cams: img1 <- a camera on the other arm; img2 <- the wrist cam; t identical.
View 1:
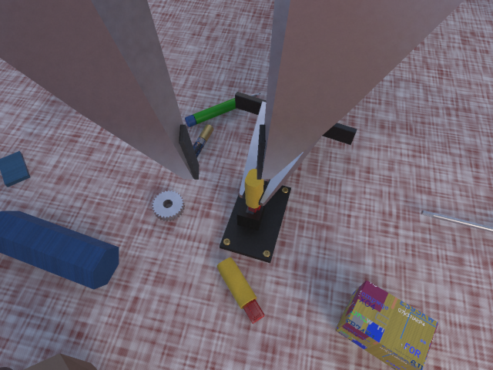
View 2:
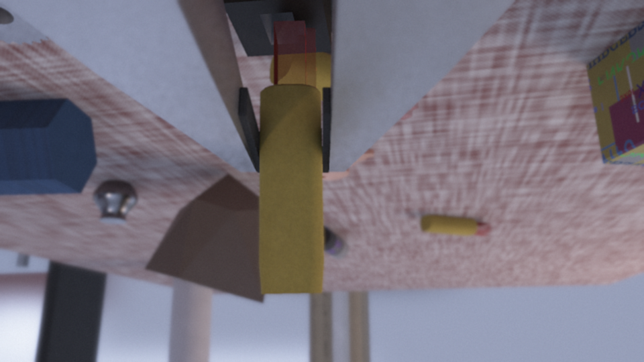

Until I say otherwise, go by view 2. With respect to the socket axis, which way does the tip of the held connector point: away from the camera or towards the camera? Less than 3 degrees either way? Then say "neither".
towards
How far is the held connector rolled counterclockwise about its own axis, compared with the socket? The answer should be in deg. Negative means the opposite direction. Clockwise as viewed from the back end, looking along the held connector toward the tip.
-7
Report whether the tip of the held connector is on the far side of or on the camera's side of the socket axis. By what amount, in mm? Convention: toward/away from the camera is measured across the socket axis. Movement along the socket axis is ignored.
1.6 mm to the camera's side
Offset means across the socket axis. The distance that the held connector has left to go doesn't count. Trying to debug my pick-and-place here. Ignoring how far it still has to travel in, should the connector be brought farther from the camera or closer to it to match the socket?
Farther
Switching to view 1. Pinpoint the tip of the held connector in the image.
(254,206)
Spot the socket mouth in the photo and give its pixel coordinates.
(251,207)
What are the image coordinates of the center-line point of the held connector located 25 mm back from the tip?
(254,194)
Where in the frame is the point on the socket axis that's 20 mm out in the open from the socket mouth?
(251,196)
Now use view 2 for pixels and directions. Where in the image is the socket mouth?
(281,29)
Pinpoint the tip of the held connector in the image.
(290,32)
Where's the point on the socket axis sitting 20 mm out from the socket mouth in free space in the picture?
(279,109)
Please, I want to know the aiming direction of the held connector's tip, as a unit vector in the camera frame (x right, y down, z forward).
[-0.02, -0.98, 0.19]
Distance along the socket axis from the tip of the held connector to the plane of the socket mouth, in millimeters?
1.9 mm
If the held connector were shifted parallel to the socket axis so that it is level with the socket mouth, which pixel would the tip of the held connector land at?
(290,25)
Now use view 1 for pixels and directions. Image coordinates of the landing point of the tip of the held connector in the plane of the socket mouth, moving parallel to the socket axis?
(254,207)
